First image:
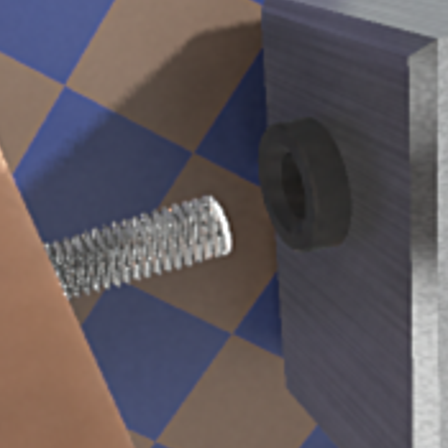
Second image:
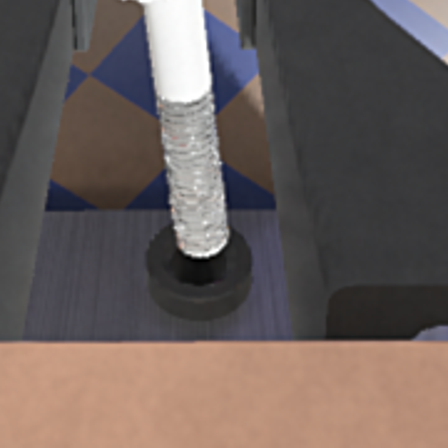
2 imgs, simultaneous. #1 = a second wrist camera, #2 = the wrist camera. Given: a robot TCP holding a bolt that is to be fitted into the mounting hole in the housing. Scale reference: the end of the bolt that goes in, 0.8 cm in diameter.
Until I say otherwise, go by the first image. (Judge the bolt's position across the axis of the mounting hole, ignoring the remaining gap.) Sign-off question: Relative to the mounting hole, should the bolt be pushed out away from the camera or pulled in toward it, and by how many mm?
Out away from the camera, 7.3 mm
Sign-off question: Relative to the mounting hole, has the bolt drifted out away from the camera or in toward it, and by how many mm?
In toward the camera, 7.3 mm
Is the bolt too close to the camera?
Yes.
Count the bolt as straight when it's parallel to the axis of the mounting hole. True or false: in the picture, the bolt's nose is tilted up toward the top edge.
True
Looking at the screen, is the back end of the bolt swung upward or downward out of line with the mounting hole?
downward
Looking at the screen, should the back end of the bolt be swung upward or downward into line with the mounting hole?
upward
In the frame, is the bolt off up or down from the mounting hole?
down
